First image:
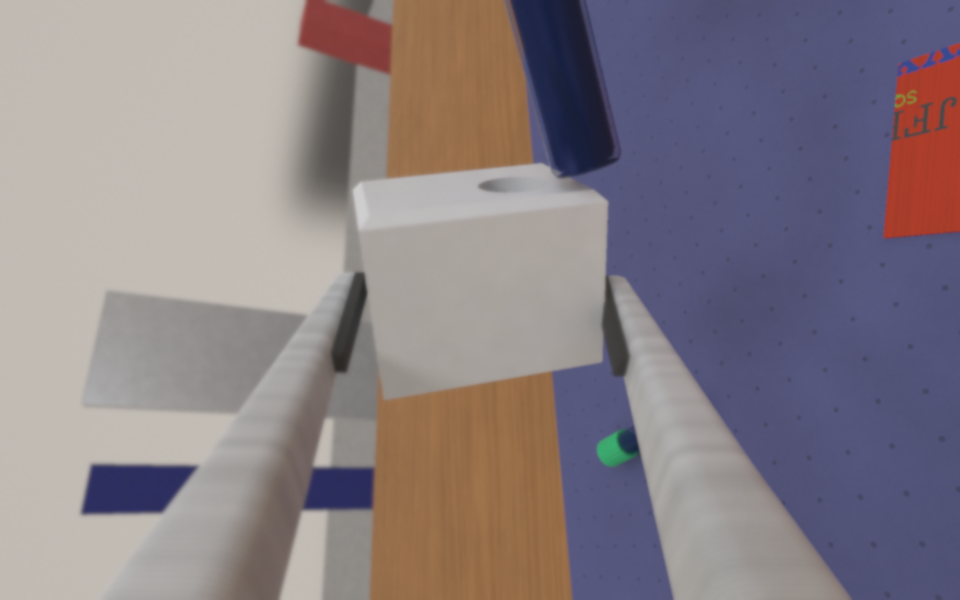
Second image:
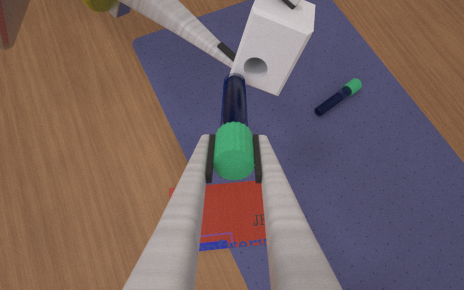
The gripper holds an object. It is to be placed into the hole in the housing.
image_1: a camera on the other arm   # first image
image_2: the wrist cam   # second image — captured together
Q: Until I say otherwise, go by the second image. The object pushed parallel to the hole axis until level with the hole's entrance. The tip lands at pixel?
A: x=235, y=79
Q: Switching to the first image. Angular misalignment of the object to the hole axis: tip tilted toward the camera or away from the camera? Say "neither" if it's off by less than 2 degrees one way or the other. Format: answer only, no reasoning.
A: Toward
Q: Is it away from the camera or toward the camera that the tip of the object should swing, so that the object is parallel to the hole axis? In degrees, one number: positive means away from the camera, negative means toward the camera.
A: 4.4
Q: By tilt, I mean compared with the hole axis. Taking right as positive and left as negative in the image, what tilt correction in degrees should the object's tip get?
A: -15.1°
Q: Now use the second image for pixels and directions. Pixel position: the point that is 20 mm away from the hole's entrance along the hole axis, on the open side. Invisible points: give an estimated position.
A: x=246, y=95
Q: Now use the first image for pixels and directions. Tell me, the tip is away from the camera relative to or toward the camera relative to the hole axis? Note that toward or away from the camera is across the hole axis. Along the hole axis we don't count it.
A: Toward
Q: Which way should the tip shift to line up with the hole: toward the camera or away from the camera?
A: Away
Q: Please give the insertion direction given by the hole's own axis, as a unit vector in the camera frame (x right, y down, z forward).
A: [0.05, 0.91, 0.40]
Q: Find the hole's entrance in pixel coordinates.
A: x=513, y=184
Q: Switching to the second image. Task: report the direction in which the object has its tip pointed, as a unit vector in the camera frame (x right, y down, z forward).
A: [0.01, -0.62, 0.79]
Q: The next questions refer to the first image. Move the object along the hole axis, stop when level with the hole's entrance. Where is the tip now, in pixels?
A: x=587, y=186
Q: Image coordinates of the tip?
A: x=587, y=168
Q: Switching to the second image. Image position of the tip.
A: x=234, y=82
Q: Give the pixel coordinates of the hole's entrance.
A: x=255, y=68
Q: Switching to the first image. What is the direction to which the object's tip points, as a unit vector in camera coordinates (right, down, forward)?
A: [0.30, 0.91, 0.29]
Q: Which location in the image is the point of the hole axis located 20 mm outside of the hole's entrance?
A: x=508, y=40
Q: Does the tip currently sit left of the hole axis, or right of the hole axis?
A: Right
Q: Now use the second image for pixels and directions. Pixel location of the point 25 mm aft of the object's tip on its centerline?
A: x=234, y=110
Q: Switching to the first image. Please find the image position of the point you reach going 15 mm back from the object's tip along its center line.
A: x=559, y=60
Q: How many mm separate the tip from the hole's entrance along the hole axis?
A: 2.7 mm
